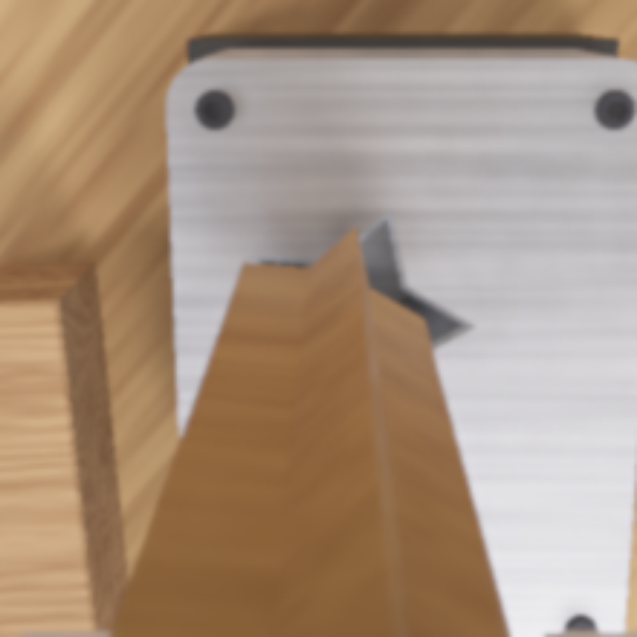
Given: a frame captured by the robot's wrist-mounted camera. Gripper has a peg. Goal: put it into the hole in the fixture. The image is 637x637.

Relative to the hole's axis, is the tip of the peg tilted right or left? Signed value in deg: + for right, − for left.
-0.4
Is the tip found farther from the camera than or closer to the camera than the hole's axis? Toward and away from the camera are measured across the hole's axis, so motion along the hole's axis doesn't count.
closer
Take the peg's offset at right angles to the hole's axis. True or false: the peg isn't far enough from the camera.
True
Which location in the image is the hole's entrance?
(351, 326)
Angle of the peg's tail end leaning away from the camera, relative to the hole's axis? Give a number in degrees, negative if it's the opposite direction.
0.0
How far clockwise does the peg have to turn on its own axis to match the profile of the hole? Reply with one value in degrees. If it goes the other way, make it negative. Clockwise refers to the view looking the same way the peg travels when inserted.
0.0
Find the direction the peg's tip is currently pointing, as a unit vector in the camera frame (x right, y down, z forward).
[0.00, -0.27, 0.96]
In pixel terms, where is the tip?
(324, 316)
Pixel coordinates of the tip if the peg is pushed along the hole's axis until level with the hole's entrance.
(325, 299)
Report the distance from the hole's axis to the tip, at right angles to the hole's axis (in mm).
4.4 mm
